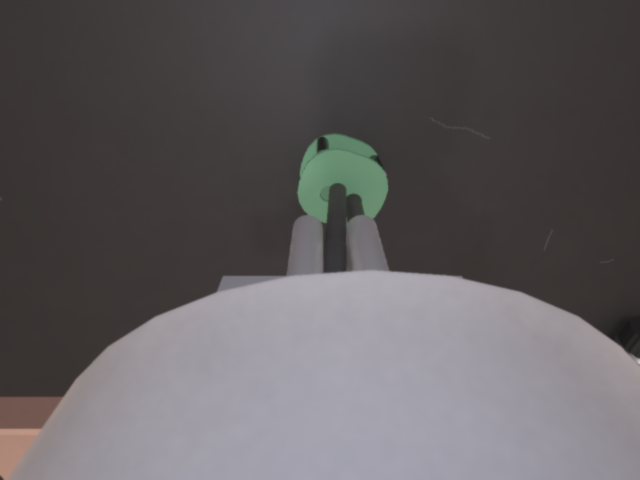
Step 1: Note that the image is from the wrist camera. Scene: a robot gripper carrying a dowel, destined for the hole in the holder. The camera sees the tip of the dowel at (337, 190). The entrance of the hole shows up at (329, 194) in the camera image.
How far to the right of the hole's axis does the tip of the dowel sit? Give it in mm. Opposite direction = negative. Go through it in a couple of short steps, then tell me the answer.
Tip at (337, 190), hole at (329, 194)
Gap along the axis ≈ 2.5 mm
Pushed straight in, it lands at (337, 188)
Its miss has a component of 8.8 px to the right
Scale that way ≈ 2.55 px/mm
Offset = 8.8 / 2.55 = 3.5 mm
So: 3.5
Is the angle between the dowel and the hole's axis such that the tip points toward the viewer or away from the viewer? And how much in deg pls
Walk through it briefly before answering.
If it were straight, the dowel would be seen about 25° from end-on
It's seen about 29° from end-on
Its back end leans 29 - 25 = 4° away from the viewer, so its tip points toward the viewer
So: Toward, 4°
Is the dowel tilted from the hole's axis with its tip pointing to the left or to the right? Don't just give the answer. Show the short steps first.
Tip at (337, 190)
30 mm back along its center line: (335, 237)
If it were straight, that would be at (342, 230)
The difference has a component of 6.6 px to the left
At about 3.17 px/mm, that's 6.6 / 3.17 = 2.1 mm
Its back end leans asin(2.1 / 30) = 4° that way, so its tip points to the right
So: Right
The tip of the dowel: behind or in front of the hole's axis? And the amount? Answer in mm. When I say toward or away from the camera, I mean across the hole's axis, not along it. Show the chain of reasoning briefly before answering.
Tip at (337, 190), hole at (329, 194)
Gap along the axis ≈ 2.5 mm
Pushed straight in, it lands at (337, 188)
Its miss has a component of 5.3 px toward the viewer
Scale that way ≈ 2.34 px/mm
Offset = 5.3 / 2.34 = 2.3 mm
So: In front, 2.3 mm
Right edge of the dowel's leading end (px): (346, 190)
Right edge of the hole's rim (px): (338, 193)
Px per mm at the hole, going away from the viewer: 2.3
